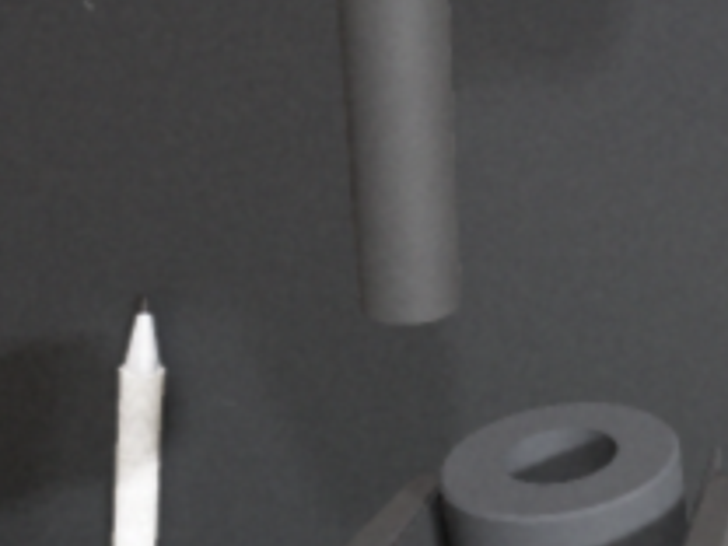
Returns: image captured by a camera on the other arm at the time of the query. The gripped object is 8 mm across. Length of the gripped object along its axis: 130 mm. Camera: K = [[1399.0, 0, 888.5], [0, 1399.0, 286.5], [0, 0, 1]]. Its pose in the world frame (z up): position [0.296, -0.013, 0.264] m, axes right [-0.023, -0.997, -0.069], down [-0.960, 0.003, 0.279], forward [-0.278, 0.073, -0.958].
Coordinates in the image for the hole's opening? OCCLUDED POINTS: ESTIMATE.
(560, 455)

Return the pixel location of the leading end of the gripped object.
(410, 302)

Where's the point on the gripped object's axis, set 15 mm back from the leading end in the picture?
(400, 129)

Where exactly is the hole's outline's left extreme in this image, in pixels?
(501, 465)

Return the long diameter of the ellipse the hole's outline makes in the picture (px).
116 px

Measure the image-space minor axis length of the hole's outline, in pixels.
53 px

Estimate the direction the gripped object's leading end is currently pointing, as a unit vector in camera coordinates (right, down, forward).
[-0.09, 0.91, 0.41]

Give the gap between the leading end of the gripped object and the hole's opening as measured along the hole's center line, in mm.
15 mm

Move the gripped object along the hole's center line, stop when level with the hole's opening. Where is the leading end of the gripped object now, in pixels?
(438, 461)

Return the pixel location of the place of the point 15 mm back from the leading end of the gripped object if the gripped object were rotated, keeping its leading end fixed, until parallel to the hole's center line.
(379, 127)

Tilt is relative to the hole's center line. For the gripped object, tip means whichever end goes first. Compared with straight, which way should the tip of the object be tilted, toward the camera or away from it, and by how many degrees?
Toward the camera, 3.7°

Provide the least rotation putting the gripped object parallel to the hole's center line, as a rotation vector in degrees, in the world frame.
[-1, 1, 7]

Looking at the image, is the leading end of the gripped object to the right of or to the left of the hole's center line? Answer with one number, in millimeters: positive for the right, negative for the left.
-10

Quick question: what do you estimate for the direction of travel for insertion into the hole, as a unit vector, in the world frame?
[-0.99, 0.00, -0.11]

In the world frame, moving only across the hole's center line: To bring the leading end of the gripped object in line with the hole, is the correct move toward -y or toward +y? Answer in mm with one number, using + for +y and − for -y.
-10

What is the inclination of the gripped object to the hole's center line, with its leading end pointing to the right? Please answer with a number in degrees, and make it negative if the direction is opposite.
-6.0

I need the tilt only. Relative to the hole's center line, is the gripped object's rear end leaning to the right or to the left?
right
